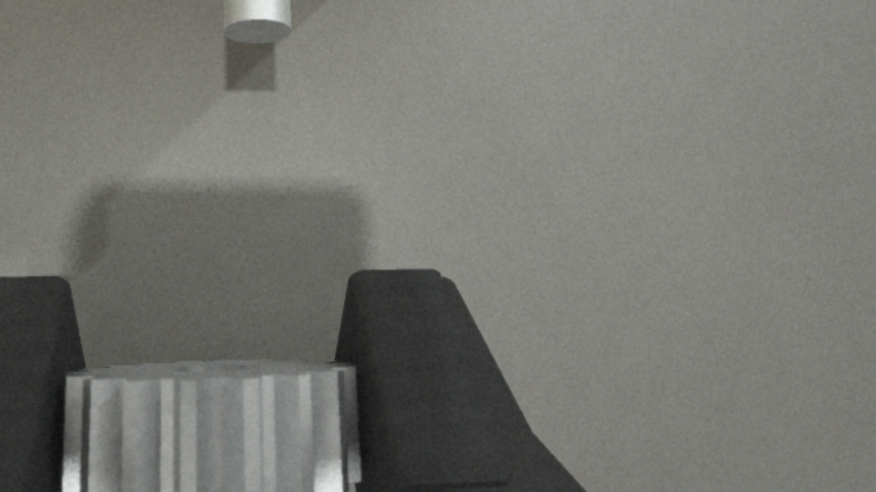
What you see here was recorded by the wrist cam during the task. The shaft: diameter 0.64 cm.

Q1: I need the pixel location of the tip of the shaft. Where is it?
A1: x=257, y=31
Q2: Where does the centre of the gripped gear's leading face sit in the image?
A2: x=212, y=368
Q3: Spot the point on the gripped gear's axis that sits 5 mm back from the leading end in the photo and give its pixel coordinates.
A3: x=212, y=427
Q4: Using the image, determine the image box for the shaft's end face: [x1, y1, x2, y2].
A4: [224, 19, 291, 43]
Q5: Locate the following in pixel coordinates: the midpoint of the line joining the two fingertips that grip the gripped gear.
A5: x=211, y=322
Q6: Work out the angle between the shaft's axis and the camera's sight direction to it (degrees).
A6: 69°
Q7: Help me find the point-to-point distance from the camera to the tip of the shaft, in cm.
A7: 6.8 cm
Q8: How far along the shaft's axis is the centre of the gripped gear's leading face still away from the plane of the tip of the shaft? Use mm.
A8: 31.2 mm
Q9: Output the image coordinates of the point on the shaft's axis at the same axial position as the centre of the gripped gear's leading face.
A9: x=263, y=367
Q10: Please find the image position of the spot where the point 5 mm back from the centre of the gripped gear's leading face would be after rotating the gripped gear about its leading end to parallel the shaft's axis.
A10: x=212, y=427
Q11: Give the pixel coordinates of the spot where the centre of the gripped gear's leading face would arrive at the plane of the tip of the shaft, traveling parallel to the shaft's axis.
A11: x=209, y=33
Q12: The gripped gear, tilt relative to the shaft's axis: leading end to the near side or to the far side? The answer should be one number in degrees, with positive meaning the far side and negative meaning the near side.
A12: 3
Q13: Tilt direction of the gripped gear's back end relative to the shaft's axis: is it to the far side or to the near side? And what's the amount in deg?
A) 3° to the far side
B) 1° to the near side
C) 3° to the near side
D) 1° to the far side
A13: C
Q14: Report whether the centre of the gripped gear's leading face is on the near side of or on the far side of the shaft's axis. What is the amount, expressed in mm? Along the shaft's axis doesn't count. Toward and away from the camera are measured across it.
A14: far side, 0.4 mm
